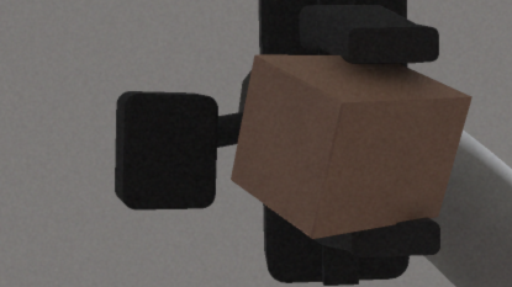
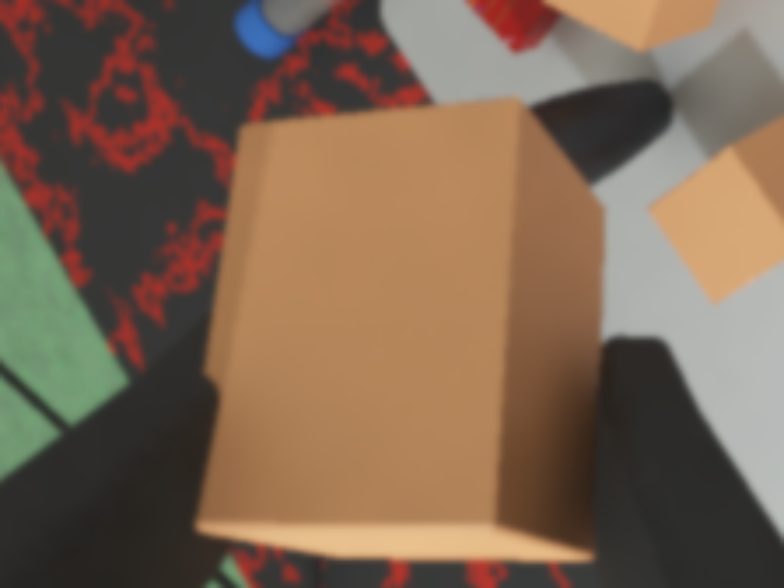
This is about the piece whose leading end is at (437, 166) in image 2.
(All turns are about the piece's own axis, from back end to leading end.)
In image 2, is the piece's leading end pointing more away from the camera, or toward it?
Away
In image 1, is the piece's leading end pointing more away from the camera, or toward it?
Toward
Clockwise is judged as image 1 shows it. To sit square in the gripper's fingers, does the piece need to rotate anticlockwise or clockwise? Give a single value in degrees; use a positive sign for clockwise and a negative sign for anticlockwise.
-19.8
